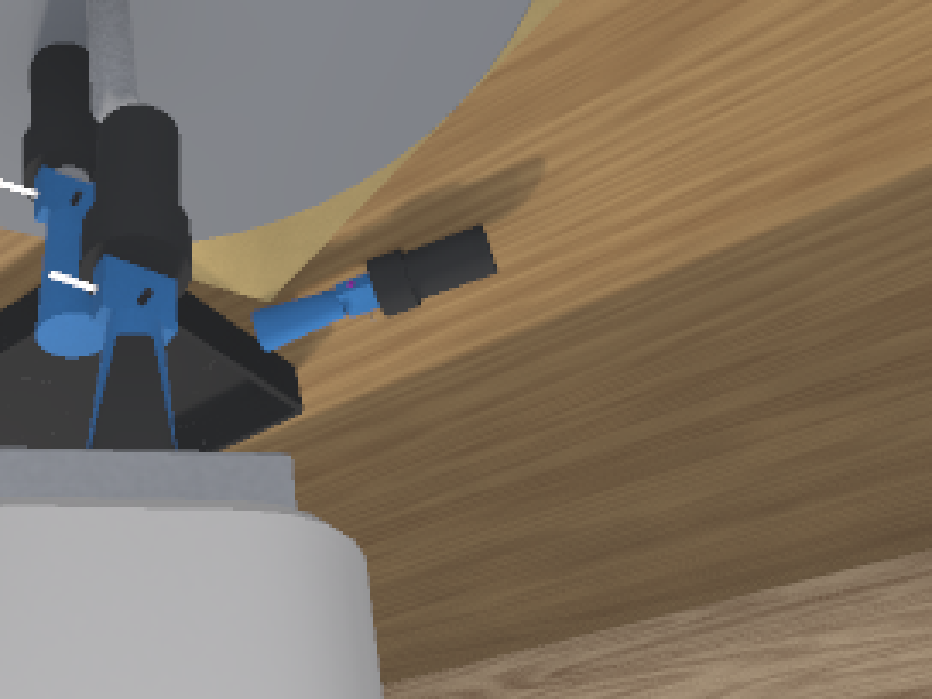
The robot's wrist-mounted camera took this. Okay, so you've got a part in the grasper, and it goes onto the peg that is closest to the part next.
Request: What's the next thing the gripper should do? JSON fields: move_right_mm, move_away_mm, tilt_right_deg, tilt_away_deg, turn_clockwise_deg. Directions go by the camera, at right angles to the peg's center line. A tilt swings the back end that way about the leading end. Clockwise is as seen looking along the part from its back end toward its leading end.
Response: {"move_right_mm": -3.5, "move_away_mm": -0.8, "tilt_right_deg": 4, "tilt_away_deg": 3, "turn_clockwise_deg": 0}
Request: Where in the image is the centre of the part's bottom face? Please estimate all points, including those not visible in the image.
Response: (138, 136)
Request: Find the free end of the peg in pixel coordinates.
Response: (115, 108)
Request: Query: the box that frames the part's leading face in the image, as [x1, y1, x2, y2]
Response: [97, 103, 179, 167]
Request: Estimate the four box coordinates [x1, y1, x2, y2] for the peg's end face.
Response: [91, 89, 139, 127]
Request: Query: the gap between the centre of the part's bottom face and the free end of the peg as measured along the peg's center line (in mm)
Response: 6 mm
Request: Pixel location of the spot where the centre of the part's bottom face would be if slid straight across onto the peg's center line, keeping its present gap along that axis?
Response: (117, 134)
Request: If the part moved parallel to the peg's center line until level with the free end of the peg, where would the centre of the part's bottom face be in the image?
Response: (136, 110)
